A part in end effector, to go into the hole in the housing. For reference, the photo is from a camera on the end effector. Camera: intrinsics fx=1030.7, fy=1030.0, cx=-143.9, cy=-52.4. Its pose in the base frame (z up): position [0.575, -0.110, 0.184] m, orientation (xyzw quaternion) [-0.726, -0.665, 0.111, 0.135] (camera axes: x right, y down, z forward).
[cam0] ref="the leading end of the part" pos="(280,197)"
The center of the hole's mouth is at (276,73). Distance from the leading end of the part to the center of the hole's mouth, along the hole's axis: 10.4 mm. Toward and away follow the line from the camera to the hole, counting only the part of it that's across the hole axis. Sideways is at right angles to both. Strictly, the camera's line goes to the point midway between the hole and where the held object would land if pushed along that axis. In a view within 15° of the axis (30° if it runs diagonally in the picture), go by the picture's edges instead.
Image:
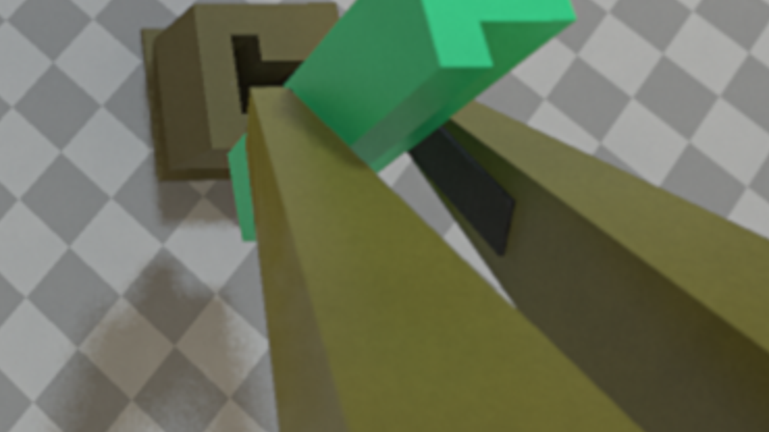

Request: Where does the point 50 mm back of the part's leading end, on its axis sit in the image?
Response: (430,60)
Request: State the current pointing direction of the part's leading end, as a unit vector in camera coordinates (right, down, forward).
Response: [0.05, 0.49, 0.87]
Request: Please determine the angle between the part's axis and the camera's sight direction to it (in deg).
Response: 24°
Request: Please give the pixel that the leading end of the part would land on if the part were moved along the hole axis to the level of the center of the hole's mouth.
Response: (252,205)
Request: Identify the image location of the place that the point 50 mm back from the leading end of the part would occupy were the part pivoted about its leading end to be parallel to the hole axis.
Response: (486,138)
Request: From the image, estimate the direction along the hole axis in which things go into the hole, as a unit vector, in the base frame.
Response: [0.00, 0.00, -1.00]
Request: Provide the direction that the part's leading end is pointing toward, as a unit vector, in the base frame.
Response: [0.17, 0.06, -0.98]
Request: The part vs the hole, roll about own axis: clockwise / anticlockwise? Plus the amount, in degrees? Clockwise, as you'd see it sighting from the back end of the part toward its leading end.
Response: Clockwise, 1°
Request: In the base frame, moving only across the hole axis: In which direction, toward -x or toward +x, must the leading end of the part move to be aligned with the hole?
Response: -x
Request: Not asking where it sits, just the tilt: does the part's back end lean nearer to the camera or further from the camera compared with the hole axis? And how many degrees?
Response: 0°
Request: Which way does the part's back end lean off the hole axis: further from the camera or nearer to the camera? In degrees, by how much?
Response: 0°
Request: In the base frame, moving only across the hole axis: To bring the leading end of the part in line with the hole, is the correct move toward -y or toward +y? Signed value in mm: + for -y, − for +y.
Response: -8.3
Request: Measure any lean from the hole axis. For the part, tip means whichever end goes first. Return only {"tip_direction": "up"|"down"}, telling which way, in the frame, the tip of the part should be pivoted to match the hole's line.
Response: {"tip_direction": "up"}
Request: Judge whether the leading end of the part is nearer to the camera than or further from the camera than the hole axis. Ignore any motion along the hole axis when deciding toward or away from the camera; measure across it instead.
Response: Nearer
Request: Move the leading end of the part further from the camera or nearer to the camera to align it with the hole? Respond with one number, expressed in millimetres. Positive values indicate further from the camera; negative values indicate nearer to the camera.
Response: 13.8
